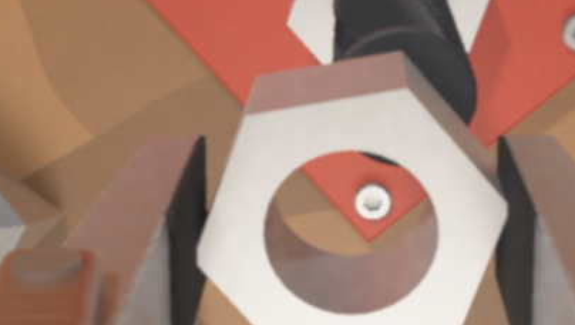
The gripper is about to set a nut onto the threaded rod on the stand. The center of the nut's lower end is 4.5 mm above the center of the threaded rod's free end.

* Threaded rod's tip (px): (403, 99)
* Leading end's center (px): (351, 181)
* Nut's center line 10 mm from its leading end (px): (351, 218)
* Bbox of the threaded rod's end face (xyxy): [334, 32, 472, 164]
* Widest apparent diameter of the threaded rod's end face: 138 px
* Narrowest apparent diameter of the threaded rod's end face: 131 px
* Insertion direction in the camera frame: [0.00, -0.21, 0.98]
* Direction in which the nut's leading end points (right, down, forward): [0.00, -0.21, 0.98]
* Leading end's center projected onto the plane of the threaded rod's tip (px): (351, 166)
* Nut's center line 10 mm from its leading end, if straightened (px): (351, 218)
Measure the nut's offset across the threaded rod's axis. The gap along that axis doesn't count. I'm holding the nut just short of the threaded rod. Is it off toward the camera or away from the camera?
It's off away from the camera.
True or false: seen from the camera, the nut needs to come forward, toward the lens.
True
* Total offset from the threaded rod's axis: 9 mm
